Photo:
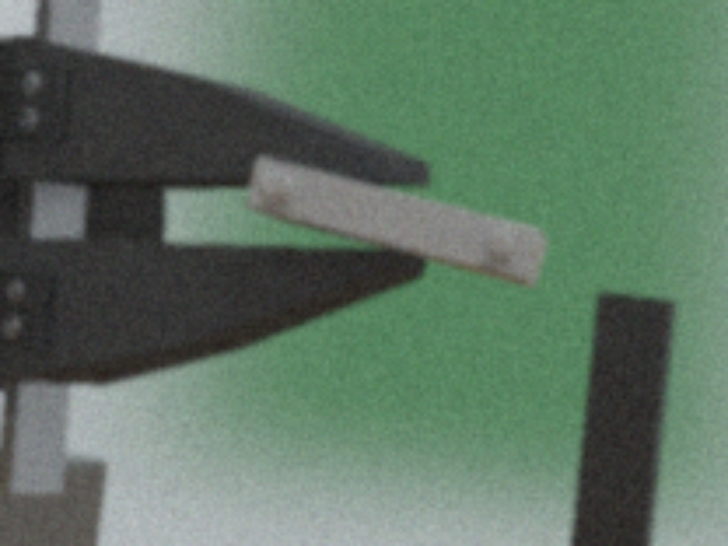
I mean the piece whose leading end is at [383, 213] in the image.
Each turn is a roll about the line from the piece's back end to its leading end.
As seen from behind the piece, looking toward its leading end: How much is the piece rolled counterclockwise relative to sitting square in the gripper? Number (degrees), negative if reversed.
11
